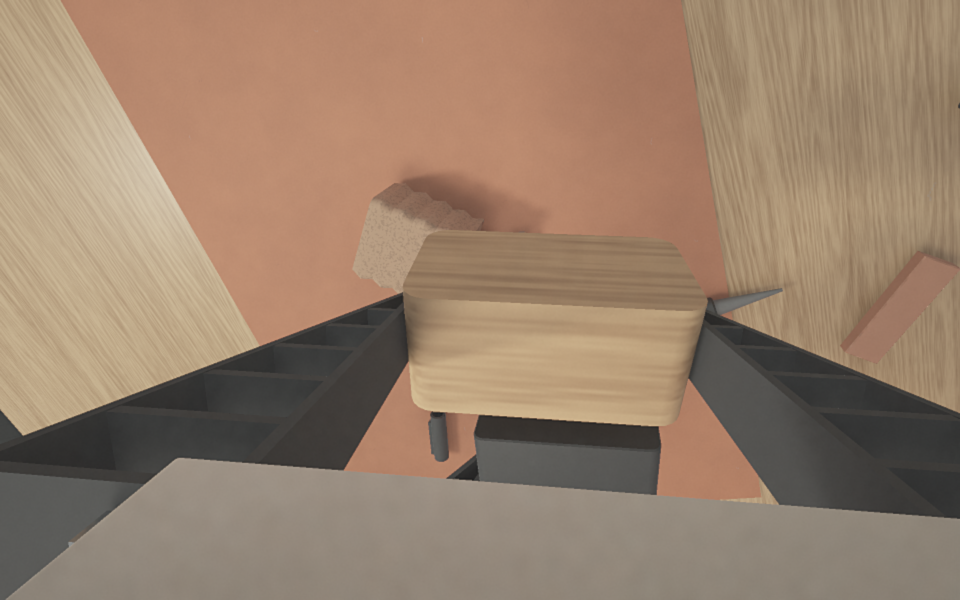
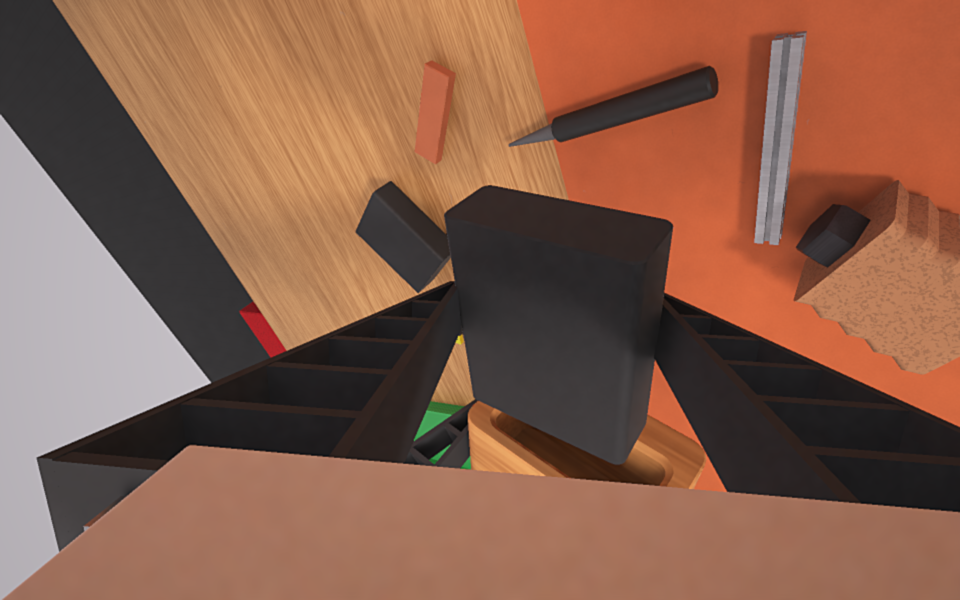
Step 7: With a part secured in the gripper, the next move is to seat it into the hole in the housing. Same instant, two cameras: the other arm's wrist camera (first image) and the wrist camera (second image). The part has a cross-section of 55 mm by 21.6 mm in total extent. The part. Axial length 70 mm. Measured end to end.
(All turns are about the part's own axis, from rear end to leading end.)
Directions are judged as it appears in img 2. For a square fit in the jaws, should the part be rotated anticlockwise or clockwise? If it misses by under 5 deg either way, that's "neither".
anticlockwise
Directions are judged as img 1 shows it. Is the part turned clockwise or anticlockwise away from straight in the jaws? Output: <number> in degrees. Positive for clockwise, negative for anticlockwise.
-29.0
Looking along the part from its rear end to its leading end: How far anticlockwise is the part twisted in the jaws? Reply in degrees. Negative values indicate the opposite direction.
-29.0
